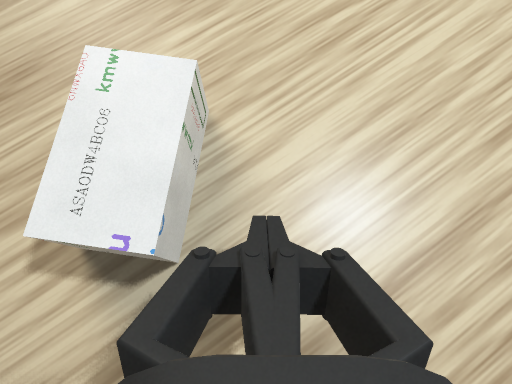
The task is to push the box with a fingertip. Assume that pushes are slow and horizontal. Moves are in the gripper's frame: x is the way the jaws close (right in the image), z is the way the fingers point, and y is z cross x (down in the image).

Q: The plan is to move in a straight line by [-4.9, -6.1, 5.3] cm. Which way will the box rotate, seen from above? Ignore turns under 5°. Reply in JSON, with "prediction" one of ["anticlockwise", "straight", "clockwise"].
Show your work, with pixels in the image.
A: The push goes from [265, 236] to [155, 53].
In the image, it goes mostly up.
The center of mass is at [134, 160]. Projected to the push's height, it's at [124, 149].
The push's line passes right of the center of mass.
Pushing up, right of the center of mass, turns it counterclockwise.
Answer: {"prediction": "anticlockwise"}
